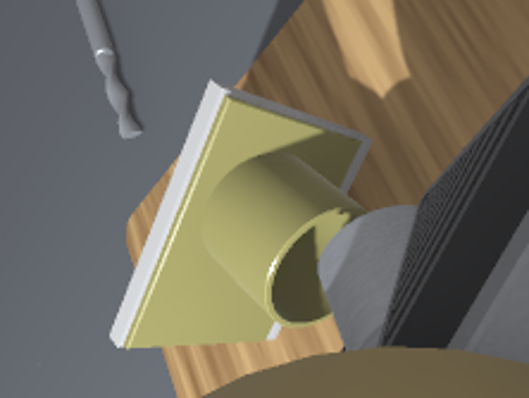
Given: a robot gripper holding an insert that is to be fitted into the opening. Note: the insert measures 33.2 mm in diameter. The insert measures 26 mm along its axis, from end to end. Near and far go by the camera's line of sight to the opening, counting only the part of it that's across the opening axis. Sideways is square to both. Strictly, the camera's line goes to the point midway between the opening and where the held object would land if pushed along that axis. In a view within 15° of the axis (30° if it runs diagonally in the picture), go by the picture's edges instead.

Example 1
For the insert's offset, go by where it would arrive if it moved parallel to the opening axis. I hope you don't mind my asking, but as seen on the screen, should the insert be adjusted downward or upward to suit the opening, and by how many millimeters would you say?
Downward, 12.2 mm
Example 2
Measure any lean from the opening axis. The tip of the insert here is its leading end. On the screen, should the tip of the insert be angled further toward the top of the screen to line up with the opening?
No
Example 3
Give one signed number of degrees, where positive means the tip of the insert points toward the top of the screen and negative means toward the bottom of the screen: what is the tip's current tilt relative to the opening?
21.3
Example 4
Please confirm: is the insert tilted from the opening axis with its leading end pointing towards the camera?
No
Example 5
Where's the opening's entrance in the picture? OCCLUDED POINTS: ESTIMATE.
(326, 270)
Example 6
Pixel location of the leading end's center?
(383, 255)
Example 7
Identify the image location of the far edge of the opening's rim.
(355, 292)
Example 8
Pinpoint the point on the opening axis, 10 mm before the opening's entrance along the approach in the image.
(350, 291)
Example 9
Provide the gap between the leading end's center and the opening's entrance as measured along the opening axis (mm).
13.2 mm
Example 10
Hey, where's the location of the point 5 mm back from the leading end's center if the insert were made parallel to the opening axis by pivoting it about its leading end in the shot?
(397, 266)
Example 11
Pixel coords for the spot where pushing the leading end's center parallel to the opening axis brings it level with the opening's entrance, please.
(350, 227)
